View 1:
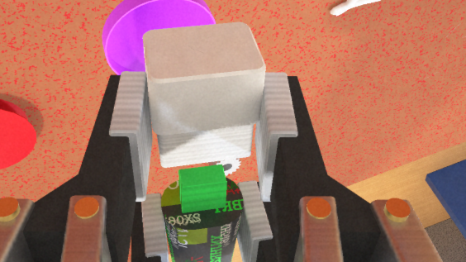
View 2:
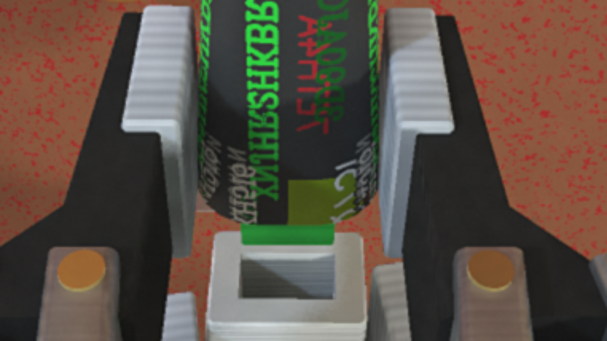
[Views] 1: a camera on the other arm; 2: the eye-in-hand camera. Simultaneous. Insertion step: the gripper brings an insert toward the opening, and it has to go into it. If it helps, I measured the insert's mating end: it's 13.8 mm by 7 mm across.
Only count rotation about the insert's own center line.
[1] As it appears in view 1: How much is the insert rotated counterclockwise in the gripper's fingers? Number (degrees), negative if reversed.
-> 0

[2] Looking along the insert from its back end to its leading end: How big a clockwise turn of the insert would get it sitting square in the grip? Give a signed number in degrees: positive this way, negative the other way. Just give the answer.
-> 0

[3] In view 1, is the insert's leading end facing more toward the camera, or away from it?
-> Toward
